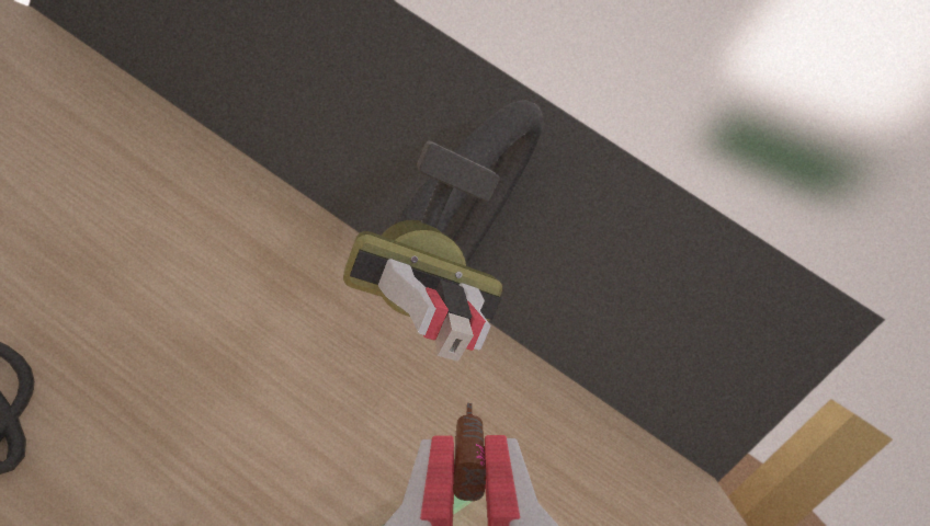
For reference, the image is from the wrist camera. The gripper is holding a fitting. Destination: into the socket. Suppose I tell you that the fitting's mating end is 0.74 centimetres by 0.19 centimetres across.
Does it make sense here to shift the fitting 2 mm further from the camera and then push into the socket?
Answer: Not yet. Swing the fitting's back end 6° to the right and 20° further from the camera, pivoting on its leading end. Turn it 20° clockwise, as seen from its back end. Then make that move, and push it straight in.
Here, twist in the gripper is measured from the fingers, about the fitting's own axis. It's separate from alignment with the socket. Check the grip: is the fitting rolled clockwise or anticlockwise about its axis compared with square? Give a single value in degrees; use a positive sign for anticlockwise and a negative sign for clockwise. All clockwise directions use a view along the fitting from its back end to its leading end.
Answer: -6
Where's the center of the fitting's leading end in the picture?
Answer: [468, 411]
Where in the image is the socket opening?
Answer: [455, 345]
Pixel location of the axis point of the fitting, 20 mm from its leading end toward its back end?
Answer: [469, 444]
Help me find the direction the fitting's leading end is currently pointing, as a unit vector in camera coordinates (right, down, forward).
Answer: [0.00, -0.16, 0.99]
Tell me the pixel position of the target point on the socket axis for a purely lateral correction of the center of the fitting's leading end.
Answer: [469, 414]
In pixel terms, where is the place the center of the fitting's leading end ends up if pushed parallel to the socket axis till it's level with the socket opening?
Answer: [454, 343]
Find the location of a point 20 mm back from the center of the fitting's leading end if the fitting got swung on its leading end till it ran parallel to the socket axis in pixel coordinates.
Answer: [478, 458]
